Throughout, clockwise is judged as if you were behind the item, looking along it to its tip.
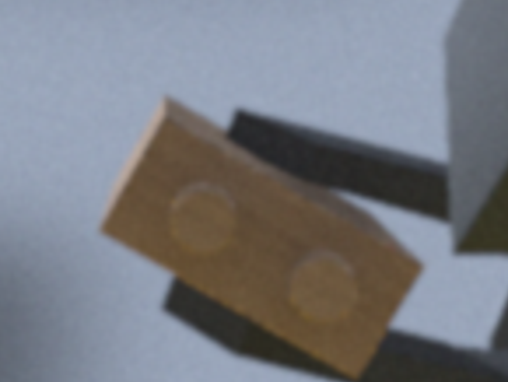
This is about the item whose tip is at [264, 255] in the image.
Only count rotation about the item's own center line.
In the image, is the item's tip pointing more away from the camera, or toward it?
toward
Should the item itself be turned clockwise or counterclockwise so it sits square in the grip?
clockwise
